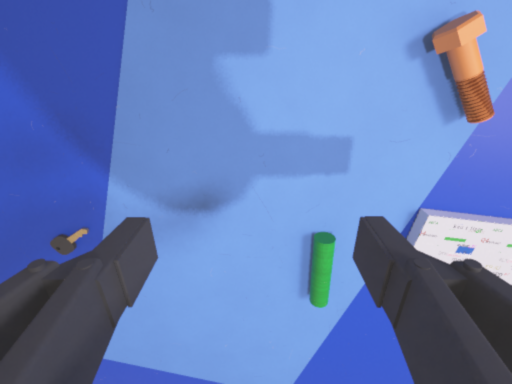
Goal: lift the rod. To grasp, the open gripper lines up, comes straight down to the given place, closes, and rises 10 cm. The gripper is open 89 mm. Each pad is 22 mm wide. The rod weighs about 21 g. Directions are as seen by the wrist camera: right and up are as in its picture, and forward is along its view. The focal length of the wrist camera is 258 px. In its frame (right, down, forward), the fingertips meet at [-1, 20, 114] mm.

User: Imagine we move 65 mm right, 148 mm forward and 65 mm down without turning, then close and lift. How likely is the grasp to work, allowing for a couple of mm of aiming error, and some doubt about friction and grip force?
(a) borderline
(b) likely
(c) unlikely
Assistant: b

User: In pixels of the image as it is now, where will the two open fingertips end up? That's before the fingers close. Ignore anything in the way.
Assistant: [275, 275] and [363, 275]
